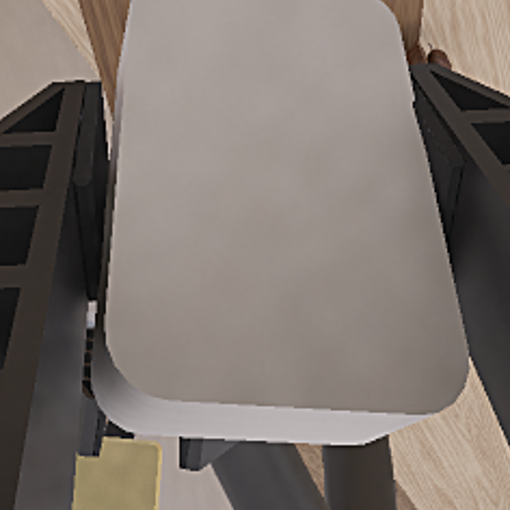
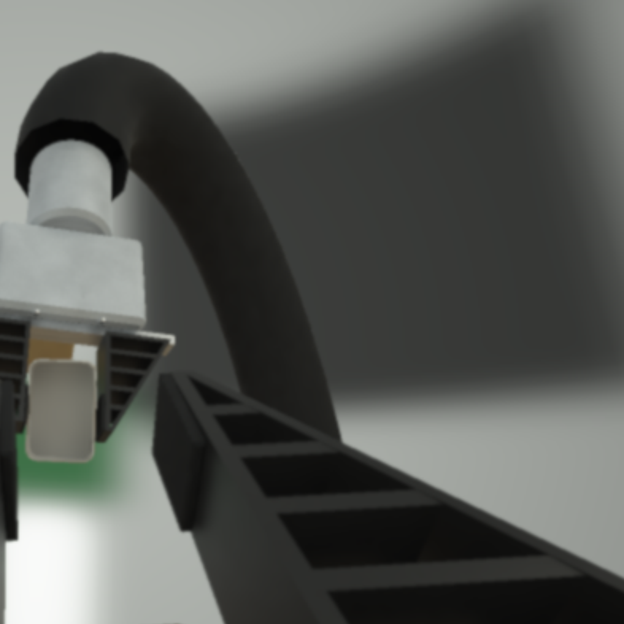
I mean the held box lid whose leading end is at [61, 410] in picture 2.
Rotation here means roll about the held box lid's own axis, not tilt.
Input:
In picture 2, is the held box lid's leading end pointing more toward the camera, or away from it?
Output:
Toward
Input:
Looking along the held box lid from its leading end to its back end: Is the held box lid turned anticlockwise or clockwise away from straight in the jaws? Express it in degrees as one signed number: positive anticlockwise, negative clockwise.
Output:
4
